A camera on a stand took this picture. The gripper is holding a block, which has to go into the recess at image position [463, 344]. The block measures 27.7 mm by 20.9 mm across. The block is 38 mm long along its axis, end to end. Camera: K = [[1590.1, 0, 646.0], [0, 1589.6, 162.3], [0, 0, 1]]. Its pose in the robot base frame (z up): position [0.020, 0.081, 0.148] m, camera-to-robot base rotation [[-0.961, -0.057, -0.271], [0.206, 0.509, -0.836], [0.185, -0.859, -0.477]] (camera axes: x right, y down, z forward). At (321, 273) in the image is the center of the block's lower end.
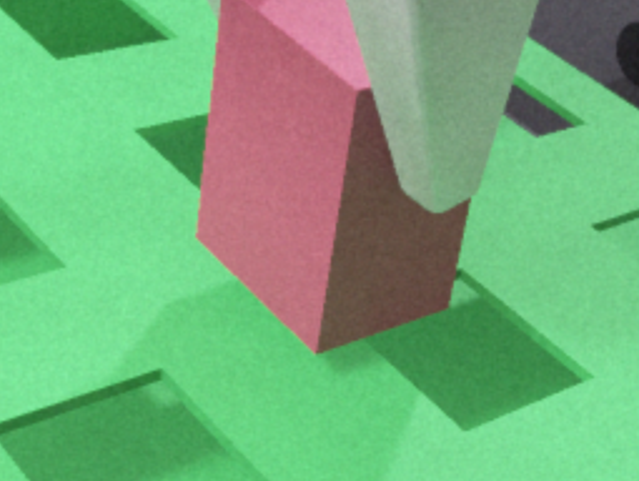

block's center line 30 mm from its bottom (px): (352, 75)
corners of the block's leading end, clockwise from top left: (195, 238), (327, 202), (448, 309), (315, 356)
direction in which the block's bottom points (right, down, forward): [-0.22, 0.84, 0.49]
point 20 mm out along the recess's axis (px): (483, 216)
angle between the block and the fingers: 14.5 deg
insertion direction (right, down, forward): [-0.19, 0.86, 0.48]
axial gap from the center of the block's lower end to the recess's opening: 4.8 mm
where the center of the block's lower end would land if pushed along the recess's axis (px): (318, 303)
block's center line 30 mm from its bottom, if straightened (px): (343, 72)
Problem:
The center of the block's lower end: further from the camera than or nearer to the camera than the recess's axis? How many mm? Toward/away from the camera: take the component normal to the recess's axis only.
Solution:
further, 5.3 mm
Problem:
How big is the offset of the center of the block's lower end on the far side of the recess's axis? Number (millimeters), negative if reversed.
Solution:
5.3
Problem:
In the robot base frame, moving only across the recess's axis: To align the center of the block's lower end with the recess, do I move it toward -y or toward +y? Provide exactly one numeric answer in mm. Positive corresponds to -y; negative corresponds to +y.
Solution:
-8.1
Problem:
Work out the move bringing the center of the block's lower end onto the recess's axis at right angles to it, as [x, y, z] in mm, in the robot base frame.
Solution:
[-18.5, 8.1, 0.0]
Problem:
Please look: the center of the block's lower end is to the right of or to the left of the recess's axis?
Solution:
left
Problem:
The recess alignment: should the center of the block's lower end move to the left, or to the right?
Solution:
right
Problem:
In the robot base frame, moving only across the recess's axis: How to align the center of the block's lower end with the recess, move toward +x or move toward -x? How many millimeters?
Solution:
-x, 18.5 mm
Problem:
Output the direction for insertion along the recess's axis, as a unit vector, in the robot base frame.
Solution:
[0.00, 0.00, -1.00]
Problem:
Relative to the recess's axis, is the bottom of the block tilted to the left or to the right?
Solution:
left
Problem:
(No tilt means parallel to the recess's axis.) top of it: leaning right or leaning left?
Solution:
right
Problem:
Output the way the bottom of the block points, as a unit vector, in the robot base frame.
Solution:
[0.04, -0.02, -1.00]
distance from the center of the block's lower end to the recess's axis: 20.2 mm
